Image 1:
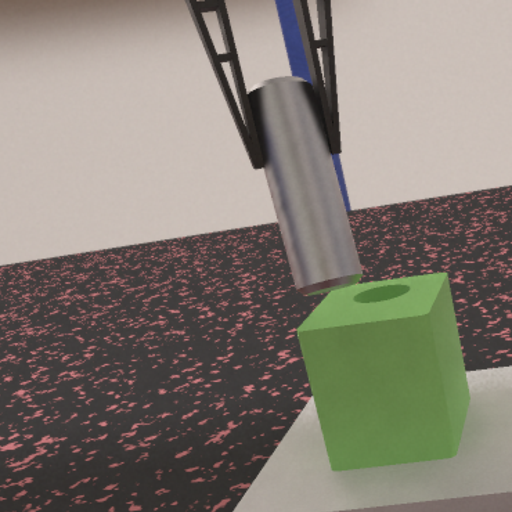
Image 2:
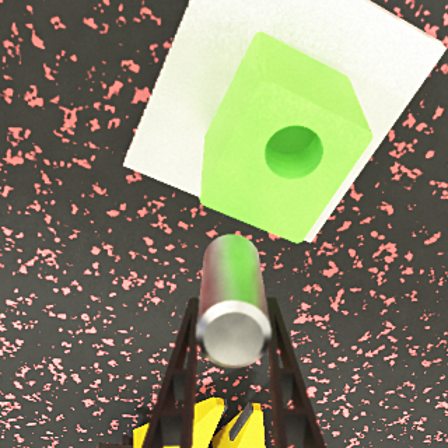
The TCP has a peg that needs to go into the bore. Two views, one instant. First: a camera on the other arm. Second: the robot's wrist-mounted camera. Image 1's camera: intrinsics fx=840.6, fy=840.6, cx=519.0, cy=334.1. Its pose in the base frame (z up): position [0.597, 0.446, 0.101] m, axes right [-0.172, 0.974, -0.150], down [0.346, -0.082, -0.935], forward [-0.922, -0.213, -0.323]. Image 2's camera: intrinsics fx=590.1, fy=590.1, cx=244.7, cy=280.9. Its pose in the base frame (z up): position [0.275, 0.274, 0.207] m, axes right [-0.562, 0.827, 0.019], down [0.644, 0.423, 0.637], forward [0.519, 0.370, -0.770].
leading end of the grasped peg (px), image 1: [331, 288]
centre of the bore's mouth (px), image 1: [381, 293]
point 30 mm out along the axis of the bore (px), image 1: [363, 205]
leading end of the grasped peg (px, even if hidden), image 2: [231, 259]
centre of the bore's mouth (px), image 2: [293, 153]
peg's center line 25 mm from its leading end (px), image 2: [232, 286]
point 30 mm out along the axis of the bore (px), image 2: [302, 201]
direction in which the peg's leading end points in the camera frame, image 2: [-0.03, -0.37, 0.93]
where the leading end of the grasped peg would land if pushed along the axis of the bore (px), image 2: [231, 236]
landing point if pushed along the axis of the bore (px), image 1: [342, 333]

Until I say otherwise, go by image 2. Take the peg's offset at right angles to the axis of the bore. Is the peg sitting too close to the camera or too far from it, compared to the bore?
Too far

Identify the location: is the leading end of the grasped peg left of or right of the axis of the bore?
left

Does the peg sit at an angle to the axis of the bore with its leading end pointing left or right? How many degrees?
2° left

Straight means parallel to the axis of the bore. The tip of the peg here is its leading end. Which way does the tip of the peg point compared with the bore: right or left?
Left

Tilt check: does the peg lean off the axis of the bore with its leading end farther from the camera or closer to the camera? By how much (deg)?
17° farther

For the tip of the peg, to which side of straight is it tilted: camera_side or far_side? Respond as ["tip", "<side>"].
["tip", "far_side"]
